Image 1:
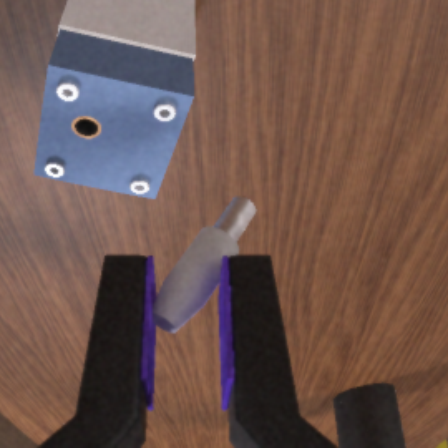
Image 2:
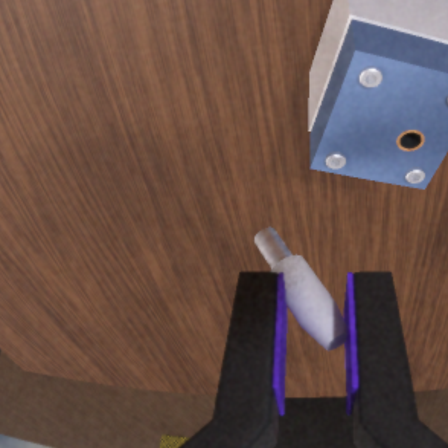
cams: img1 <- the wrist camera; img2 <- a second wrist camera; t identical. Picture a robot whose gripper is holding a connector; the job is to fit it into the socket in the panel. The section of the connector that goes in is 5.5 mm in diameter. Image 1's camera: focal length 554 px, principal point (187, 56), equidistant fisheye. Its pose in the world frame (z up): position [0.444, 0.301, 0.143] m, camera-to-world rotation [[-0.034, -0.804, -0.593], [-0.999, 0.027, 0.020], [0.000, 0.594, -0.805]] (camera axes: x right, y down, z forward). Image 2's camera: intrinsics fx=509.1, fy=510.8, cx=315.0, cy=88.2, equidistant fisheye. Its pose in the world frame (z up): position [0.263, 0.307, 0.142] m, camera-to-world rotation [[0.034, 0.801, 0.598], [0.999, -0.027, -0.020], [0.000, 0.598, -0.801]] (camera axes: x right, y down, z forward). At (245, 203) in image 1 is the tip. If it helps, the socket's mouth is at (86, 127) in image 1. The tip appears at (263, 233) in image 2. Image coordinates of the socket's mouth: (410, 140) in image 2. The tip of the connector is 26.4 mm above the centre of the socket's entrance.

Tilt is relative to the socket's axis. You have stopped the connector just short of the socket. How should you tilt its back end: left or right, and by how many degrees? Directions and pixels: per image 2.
Left, 30.9°
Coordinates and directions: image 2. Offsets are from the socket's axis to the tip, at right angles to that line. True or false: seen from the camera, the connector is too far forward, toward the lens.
False
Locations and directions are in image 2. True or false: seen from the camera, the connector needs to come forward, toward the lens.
True
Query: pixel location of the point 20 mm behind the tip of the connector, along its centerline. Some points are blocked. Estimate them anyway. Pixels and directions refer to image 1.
(195, 276)
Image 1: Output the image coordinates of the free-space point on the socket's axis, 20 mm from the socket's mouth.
(74, 190)
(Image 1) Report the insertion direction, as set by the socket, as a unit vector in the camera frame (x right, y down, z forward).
[0.00, -0.59, 0.80]
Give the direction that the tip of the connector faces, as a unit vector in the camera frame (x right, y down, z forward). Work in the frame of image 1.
[0.51, -0.51, 0.69]
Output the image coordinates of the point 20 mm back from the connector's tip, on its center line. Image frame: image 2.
(308, 300)
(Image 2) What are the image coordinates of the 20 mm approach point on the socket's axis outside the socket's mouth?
(422, 199)
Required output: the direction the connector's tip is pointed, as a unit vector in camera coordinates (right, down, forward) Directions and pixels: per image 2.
[-0.51, -0.51, 0.69]
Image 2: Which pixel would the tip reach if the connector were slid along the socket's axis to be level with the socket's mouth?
(270, 152)
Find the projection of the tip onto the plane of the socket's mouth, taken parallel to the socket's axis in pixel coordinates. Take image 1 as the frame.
(237, 115)
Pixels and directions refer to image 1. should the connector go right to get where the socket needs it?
no
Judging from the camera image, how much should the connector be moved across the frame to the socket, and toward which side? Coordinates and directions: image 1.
36 mm toward the left
